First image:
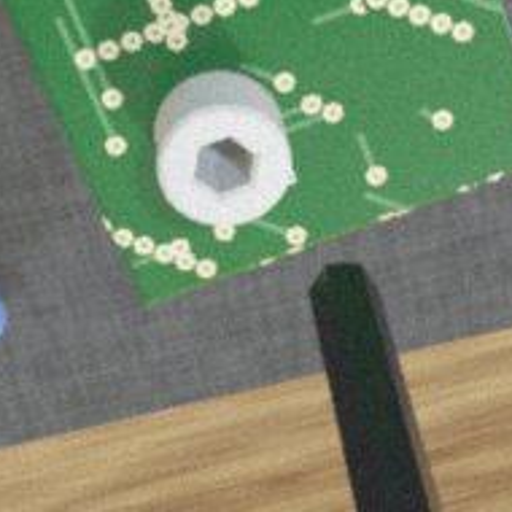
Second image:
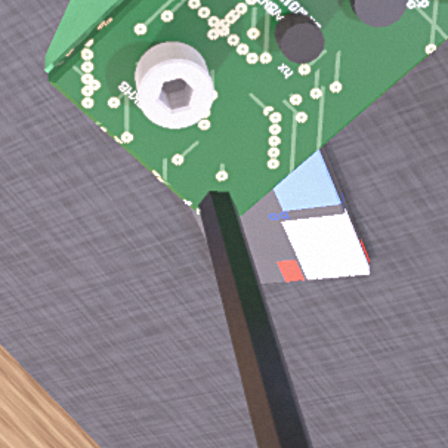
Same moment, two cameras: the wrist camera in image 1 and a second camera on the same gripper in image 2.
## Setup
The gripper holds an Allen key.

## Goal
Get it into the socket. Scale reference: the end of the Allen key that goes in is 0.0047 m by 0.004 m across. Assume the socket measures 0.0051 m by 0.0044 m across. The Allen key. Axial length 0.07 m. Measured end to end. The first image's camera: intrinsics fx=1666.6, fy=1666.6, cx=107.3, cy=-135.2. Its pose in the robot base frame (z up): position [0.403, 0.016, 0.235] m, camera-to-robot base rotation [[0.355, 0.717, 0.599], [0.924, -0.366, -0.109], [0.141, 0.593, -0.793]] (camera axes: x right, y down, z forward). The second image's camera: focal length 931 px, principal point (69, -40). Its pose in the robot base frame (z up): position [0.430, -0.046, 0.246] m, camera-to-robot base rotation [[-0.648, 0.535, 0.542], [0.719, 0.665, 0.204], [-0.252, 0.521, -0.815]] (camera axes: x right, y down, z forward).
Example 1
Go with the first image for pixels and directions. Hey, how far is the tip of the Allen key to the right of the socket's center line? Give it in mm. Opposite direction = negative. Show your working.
Tip at (342, 287), socket at (224, 168)
Gap along the axis ≈ 18.0 mm
Pushed straight in, it lands at (310, 162)
Its miss has a component of 85.3 px right
Scale that way ≈ 13.04 px/mm
Offset = 85.3 / 13.04 = 6.5 mm
Answer: +6.5

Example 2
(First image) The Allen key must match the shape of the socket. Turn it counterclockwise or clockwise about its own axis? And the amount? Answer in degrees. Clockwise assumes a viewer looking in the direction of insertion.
counterclockwise, 20 degrees
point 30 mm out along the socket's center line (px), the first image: (259, 401)
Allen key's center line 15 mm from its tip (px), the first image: (377, 426)
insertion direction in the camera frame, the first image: [0.00, -0.29, 0.96]
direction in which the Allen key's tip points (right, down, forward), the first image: [0.00, -0.29, 0.96]
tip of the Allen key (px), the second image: (216, 204)
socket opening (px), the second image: (176, 95)
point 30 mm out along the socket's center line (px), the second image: (208, 217)
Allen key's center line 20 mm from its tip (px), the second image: (248, 314)
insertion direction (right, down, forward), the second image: [0.00, -0.29, 0.96]
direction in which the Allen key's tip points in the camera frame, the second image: [0.00, -0.29, 0.96]
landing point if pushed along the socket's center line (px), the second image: (196, 134)
